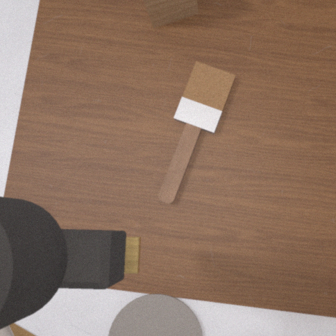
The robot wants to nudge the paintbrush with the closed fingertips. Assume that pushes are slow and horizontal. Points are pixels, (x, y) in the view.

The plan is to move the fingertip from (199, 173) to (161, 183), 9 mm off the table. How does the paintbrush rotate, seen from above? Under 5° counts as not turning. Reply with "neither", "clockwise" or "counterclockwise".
clockwise
